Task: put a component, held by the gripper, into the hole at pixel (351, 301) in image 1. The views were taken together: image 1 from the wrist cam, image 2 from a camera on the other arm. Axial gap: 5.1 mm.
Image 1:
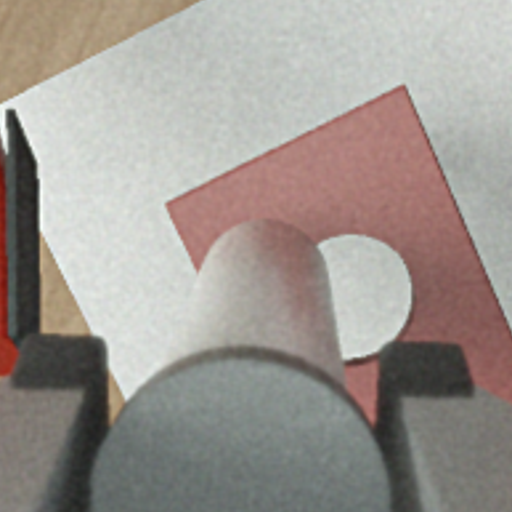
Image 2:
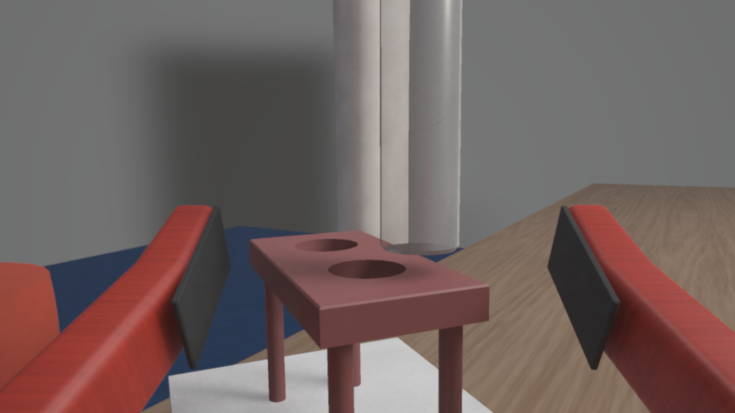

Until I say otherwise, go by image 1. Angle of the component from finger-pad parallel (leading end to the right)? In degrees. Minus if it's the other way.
1

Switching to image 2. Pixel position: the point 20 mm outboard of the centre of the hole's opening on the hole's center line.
(365, 179)

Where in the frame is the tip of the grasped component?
(419, 248)

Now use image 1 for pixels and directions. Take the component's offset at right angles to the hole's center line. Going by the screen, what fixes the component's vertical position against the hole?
Bring it lower

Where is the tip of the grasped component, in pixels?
(265, 284)

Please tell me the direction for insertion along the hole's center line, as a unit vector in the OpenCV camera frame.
[0.01, -0.28, 0.96]

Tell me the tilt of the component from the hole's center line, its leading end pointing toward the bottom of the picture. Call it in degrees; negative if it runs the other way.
-2

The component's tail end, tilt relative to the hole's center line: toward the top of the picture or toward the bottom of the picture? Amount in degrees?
2 degrees down

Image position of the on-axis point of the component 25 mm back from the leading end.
(261, 314)

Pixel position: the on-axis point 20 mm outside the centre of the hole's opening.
(358, 320)

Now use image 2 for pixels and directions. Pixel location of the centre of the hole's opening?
(367, 268)

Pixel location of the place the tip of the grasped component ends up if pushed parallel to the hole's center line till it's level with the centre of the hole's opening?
(419, 271)

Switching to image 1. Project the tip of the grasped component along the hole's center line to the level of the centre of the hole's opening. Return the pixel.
(265, 280)

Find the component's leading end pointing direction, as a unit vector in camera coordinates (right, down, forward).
[0.02, -0.32, 0.95]

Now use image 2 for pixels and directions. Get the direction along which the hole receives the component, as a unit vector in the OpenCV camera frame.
[0.01, 0.99, 0.13]

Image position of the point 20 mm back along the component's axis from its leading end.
(419, 155)
